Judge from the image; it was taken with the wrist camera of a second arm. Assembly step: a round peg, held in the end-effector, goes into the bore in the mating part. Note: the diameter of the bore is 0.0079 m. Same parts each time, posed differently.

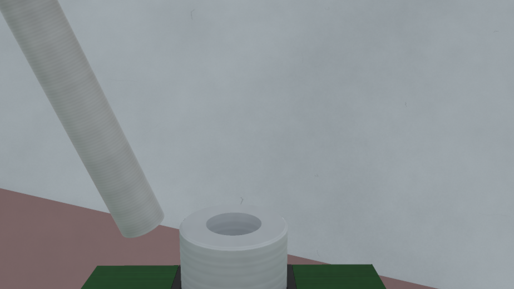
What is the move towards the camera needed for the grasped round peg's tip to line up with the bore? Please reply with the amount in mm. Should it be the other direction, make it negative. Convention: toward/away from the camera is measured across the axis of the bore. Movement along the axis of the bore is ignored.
-1.3

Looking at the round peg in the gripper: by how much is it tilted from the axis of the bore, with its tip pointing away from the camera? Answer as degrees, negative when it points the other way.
6

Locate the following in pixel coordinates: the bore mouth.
(233, 223)

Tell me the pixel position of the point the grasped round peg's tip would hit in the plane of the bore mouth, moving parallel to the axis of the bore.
(143, 232)

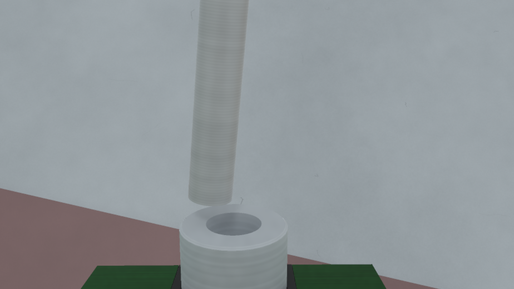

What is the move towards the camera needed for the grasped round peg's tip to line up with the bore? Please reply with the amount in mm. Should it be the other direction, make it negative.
1.2

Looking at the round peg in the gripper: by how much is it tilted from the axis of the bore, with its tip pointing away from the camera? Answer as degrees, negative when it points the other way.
2

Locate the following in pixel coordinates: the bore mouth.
(233, 223)

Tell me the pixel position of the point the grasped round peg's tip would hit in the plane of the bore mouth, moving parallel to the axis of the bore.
(210, 220)

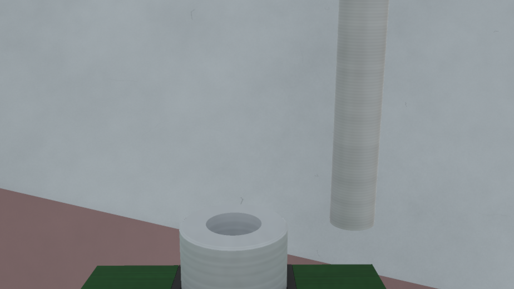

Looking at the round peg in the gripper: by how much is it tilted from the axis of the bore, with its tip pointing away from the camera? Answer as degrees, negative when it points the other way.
0

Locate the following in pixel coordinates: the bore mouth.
(233, 223)

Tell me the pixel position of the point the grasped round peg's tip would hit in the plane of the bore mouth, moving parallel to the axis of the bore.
(351, 226)

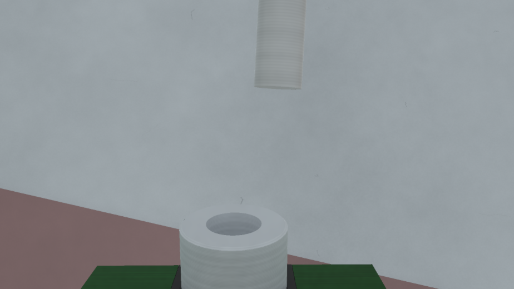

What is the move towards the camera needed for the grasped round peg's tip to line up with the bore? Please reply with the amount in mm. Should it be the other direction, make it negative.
-1.0

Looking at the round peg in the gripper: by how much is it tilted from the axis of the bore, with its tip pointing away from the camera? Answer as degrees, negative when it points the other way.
-14

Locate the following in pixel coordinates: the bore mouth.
(233, 223)

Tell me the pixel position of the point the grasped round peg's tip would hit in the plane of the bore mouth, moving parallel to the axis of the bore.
(275, 226)

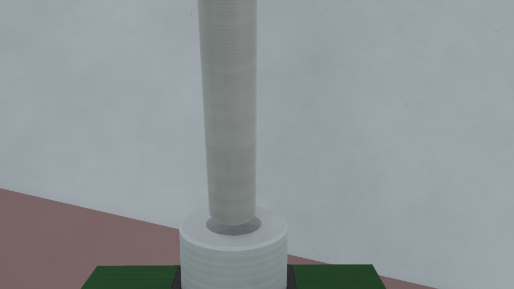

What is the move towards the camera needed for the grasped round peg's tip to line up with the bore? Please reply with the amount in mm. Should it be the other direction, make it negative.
-5.0

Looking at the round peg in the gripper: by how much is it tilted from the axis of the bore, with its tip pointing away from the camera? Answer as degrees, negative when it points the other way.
19

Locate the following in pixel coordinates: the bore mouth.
(233, 223)

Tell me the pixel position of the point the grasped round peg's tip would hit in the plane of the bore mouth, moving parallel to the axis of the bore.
(233, 239)

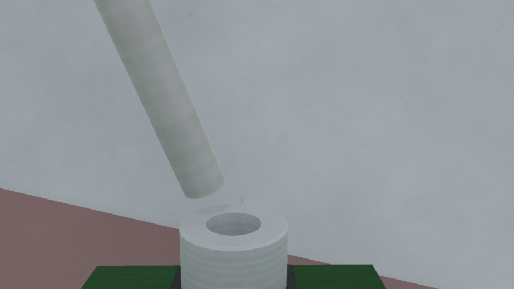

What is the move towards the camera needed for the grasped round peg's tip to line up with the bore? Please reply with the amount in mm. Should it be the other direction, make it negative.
2.6

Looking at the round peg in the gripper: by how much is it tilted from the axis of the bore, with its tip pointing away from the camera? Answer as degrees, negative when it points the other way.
10

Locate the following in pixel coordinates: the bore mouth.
(233, 223)

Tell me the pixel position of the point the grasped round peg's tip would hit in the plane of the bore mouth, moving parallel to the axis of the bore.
(205, 216)
